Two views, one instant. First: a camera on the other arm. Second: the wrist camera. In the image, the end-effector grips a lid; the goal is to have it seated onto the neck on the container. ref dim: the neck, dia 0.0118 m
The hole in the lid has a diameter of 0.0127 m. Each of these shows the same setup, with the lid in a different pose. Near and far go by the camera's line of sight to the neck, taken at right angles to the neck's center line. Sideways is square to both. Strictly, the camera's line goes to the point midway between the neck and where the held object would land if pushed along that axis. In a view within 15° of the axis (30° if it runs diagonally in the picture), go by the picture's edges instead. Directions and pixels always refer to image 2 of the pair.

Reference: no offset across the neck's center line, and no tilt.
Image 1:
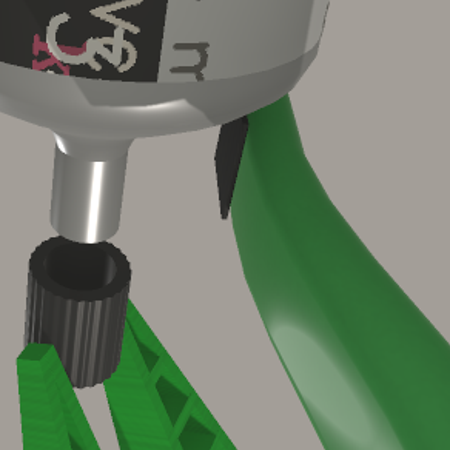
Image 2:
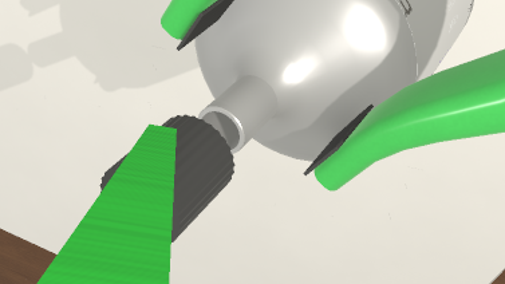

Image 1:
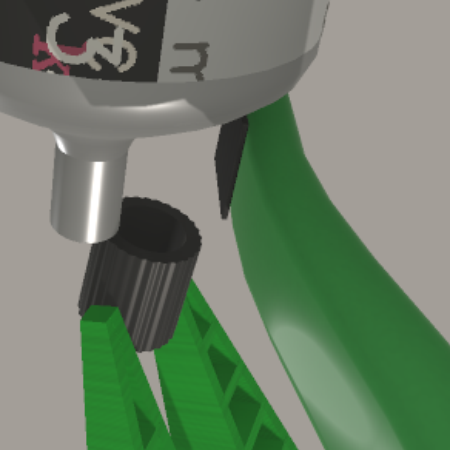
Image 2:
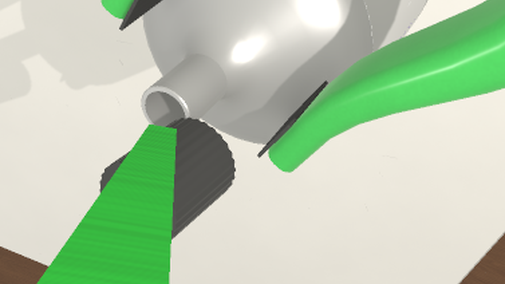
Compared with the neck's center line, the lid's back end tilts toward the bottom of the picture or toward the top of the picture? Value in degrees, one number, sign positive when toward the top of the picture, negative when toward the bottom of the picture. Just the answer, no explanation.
+6

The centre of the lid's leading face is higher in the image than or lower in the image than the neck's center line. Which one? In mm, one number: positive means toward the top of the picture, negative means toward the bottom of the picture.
-11

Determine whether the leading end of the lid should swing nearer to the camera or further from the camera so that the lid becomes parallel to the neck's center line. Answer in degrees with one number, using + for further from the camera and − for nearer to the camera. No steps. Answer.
0
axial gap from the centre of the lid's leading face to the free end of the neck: 1 mm

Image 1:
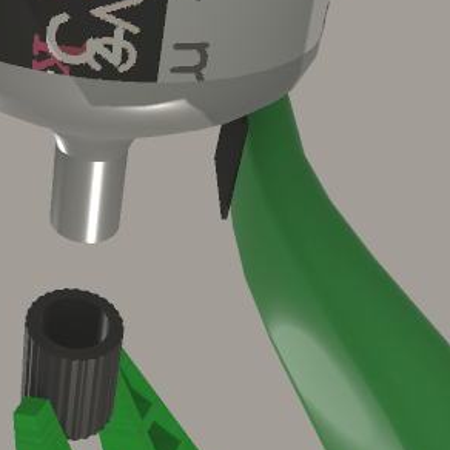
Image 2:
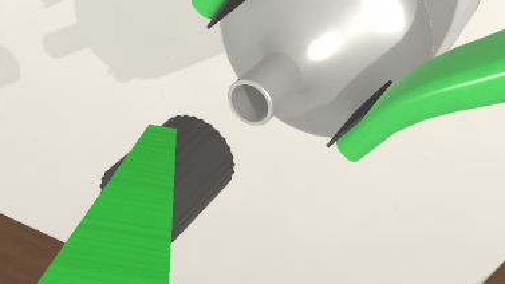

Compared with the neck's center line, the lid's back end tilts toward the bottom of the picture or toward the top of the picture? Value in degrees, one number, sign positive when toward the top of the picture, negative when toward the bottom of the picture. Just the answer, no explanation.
0

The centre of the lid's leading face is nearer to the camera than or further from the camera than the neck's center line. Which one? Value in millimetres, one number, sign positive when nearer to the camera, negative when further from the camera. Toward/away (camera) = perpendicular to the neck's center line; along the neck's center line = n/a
0

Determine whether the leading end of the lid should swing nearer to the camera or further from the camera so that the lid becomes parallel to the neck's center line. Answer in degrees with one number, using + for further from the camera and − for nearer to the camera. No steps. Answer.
0
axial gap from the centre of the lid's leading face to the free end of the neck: 22 mm

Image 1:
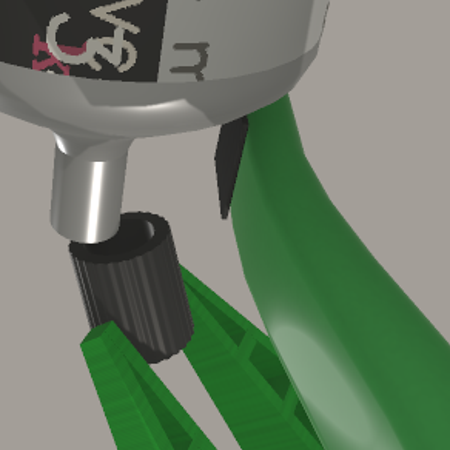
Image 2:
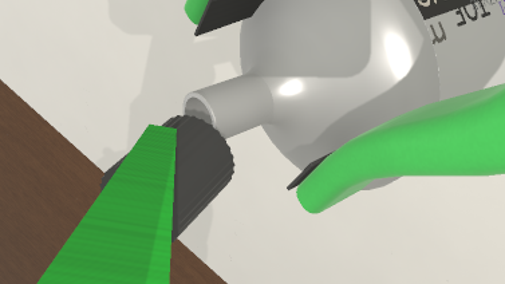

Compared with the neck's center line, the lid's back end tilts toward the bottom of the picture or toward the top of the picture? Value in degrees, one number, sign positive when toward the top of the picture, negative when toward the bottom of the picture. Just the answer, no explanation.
-15

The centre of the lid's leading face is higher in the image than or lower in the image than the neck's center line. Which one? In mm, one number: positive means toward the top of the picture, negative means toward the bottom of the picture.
-6

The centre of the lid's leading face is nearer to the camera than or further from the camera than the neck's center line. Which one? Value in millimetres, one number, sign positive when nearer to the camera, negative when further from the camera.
0

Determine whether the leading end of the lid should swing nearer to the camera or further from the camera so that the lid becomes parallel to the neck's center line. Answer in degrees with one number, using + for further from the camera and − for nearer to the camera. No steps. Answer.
-15
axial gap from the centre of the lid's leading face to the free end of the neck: 3 mm

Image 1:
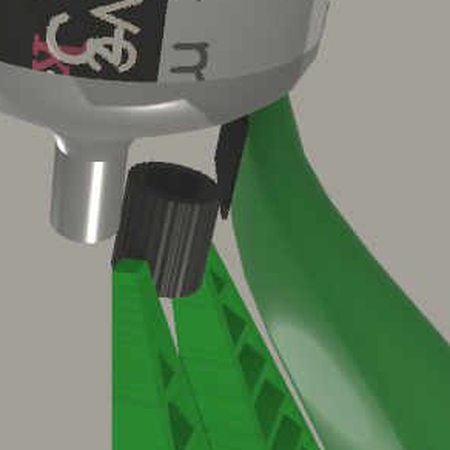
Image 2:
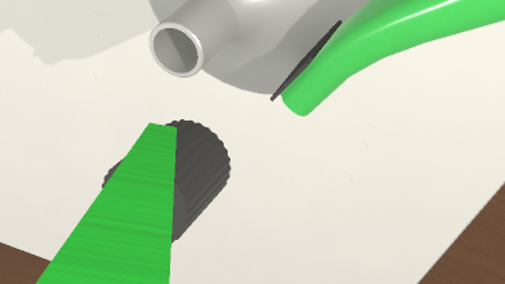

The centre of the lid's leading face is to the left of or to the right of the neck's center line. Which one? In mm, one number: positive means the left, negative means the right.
-17

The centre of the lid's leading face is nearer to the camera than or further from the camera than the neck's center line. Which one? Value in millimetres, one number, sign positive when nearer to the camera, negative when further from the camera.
-17

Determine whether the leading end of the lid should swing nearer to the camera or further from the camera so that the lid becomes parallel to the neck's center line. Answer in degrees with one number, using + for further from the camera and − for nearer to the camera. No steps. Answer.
-8
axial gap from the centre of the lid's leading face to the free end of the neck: 2 mm
